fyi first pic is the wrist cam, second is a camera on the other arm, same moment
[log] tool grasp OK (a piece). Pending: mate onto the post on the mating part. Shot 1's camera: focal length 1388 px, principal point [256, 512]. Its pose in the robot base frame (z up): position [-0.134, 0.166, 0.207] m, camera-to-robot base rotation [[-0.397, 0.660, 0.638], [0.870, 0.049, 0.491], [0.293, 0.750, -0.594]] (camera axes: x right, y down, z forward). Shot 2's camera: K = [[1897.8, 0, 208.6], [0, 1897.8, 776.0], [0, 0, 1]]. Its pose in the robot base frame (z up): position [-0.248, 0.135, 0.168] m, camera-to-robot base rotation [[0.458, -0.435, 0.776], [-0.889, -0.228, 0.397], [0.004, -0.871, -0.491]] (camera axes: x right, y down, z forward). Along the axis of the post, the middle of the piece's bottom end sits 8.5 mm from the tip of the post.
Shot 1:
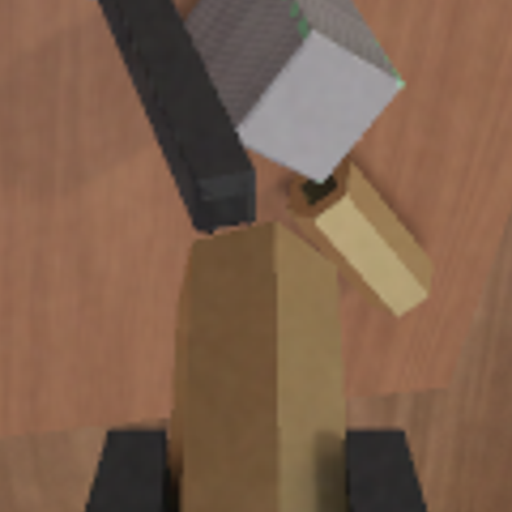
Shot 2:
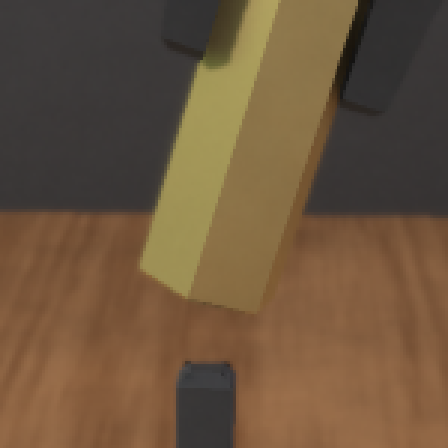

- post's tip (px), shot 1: [229, 210]
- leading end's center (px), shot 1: [256, 282]
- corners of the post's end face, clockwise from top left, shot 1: [203, 194], [255, 184], [255, 226], [204, 236]
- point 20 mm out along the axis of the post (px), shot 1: [293, 351]
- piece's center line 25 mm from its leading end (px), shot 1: [256, 485]
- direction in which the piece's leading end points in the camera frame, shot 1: [0.00, -0.78, 0.63]
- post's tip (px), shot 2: [206, 367]
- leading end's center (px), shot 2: [206, 285]
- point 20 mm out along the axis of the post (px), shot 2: [206, 181]
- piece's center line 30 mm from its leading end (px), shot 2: [294, 4]
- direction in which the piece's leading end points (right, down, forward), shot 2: [-0.30, 0.82, 0.49]
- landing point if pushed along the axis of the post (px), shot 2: [206, 362]
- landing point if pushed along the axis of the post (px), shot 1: [230, 226]
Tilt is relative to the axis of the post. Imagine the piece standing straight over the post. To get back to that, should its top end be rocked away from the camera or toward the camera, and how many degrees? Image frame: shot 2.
Away from the camera, 1.6 degrees.
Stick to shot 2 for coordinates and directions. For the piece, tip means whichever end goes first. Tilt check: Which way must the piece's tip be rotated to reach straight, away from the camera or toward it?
The tip must be rotated 1.6° toward the camera.
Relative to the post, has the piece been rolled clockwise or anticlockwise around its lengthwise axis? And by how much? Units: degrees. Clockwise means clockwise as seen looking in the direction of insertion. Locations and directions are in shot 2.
anticlockwise, 17.3°
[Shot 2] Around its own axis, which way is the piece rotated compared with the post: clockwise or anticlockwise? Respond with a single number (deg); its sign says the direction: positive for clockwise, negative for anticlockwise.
-17.3
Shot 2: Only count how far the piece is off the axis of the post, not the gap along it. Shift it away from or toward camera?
Toward
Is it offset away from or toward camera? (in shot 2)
Away
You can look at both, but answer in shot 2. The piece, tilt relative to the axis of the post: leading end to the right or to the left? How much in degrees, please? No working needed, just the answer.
left, 17.0°
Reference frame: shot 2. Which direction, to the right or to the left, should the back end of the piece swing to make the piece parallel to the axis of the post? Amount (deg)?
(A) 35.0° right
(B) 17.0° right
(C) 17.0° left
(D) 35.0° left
C
